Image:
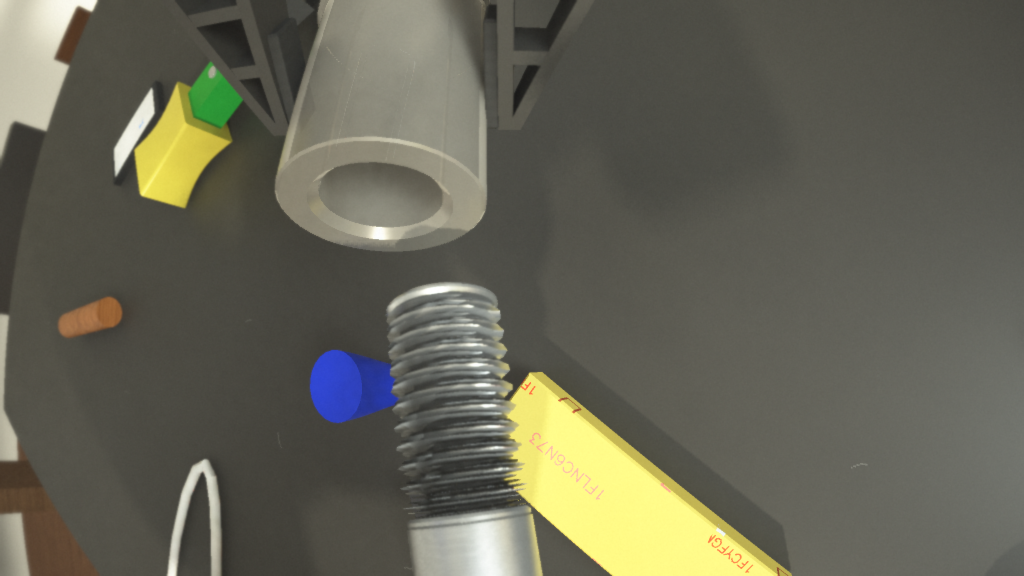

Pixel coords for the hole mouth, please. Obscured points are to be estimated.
(379, 205)
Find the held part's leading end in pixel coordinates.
(441, 305)
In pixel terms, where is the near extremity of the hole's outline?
(378, 169)
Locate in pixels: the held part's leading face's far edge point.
(438, 324)
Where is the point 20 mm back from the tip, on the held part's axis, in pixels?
(455, 419)
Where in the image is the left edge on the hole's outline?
(317, 202)
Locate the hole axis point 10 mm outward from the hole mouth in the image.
(373, 262)
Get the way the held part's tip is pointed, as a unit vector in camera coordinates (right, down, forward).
[-0.15, -0.90, 0.41]
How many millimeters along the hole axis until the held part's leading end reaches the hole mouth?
12.3 mm
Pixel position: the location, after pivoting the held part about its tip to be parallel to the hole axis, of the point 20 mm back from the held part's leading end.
(440, 421)
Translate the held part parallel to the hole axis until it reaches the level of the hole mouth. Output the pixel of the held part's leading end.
(443, 241)
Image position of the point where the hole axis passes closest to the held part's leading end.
(372, 275)
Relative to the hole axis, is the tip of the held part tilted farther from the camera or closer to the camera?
farther
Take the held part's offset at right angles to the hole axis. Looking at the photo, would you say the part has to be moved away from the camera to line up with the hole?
No
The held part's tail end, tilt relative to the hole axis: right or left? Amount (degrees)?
7 deg right
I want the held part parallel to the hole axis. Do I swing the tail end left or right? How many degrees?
7 deg left
